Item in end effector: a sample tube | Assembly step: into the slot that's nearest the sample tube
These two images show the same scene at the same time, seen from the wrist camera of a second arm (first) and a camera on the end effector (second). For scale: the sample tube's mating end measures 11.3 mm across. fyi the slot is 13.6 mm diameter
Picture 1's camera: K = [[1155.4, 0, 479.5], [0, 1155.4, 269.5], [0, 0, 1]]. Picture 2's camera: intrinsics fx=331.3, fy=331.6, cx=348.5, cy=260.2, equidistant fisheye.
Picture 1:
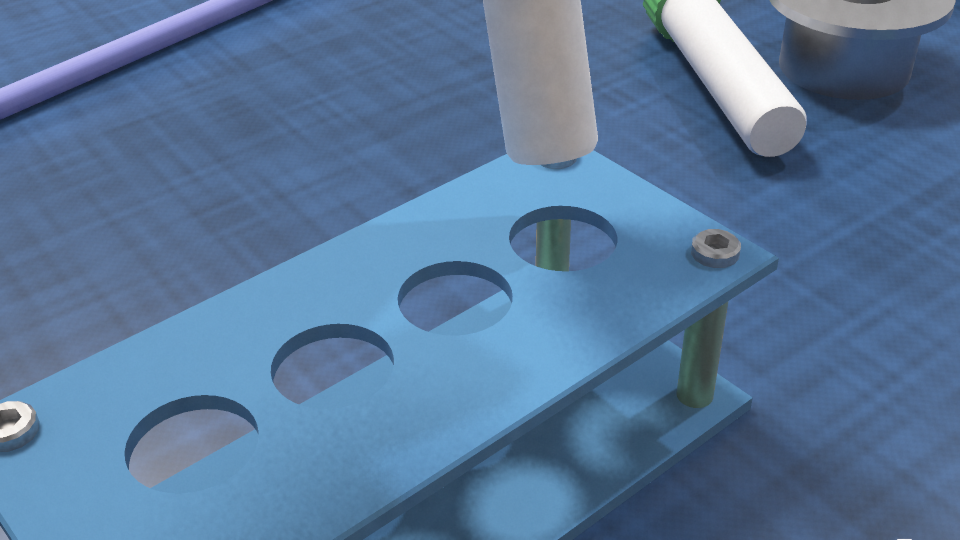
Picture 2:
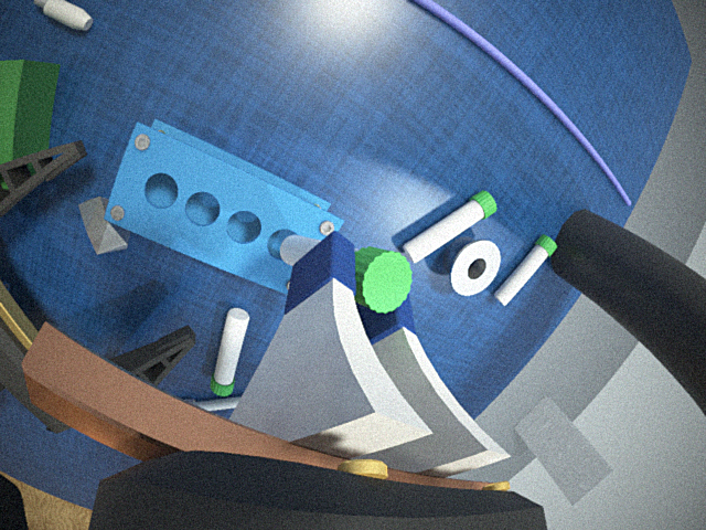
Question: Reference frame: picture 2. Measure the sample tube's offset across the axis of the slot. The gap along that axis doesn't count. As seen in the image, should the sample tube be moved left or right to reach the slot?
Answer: Left
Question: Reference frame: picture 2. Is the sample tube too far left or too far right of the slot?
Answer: right
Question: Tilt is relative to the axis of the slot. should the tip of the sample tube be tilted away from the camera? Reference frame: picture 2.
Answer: no
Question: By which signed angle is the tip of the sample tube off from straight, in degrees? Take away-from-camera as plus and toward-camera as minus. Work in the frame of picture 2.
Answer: +11°
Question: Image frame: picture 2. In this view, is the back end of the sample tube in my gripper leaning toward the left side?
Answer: No
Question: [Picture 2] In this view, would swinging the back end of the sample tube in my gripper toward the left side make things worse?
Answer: No
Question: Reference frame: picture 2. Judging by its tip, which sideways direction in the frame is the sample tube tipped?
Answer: Left
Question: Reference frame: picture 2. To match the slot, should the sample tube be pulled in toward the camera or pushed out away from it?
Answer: Pushed out
